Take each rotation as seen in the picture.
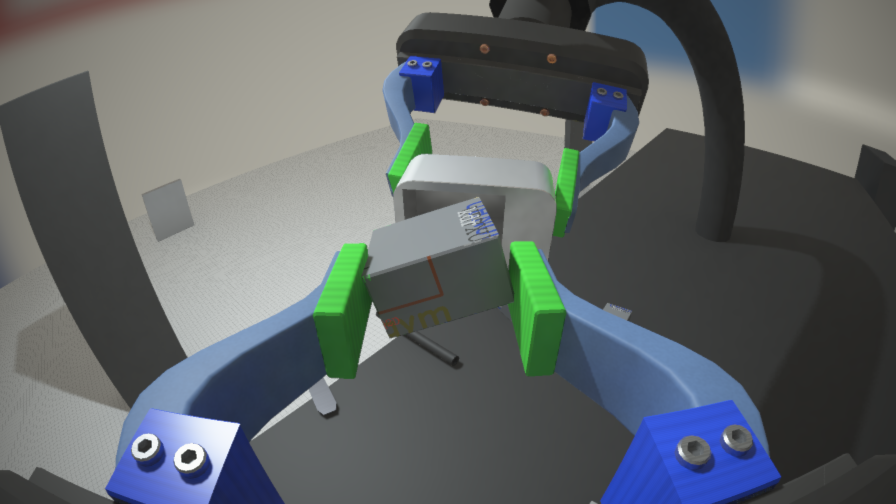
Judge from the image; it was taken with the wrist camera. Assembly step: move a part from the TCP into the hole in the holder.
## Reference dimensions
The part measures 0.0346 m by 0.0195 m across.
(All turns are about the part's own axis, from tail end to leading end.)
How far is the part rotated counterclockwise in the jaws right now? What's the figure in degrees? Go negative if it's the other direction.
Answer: 17
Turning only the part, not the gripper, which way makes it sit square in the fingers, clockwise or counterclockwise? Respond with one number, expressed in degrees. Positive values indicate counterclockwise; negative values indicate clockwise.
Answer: -17
